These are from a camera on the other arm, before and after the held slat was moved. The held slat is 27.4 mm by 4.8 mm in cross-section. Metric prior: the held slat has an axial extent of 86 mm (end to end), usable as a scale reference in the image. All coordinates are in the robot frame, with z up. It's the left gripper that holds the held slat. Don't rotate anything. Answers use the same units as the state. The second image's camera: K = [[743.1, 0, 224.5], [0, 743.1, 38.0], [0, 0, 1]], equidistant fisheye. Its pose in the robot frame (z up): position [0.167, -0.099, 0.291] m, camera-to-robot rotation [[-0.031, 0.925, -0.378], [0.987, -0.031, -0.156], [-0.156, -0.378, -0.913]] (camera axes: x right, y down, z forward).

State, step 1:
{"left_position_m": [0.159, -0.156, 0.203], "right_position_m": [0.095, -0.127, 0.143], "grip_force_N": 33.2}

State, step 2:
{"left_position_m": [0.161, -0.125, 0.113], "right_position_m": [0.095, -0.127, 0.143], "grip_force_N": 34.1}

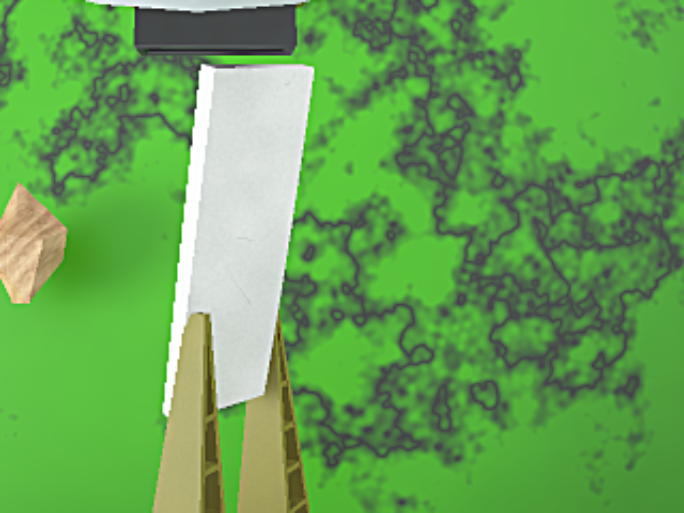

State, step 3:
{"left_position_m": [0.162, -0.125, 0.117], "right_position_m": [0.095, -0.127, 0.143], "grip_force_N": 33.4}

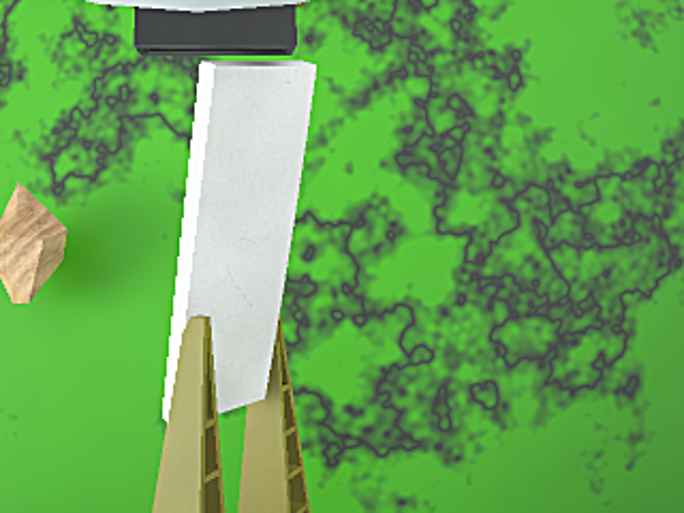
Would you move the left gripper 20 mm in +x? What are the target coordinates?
[0.182, -0.125, 0.117]

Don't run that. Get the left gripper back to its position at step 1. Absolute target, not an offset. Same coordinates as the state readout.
[0.159, -0.156, 0.203]
